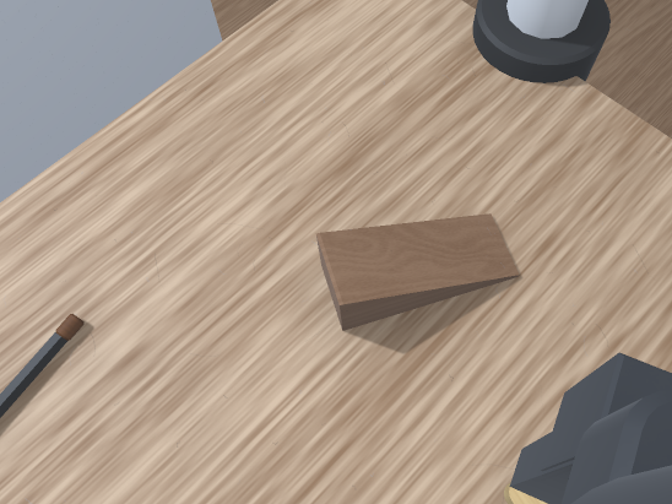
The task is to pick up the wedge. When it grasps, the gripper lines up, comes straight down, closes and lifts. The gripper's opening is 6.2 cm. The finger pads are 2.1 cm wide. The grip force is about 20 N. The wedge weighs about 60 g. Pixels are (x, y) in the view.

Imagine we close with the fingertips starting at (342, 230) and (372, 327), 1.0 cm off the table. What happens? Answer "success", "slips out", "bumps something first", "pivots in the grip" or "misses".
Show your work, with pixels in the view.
Way in: clear.
The fingers overlap it by 3.0 cm from their tips.
Width at the pads: 4.2 cm
Once gripped, the pads press on it head-on.
Weight: about 60 g
Center of mass: (395, 269), 2.2 cm horizontally from the middle of where it's gripped
The pads can hold that.
Answer: success
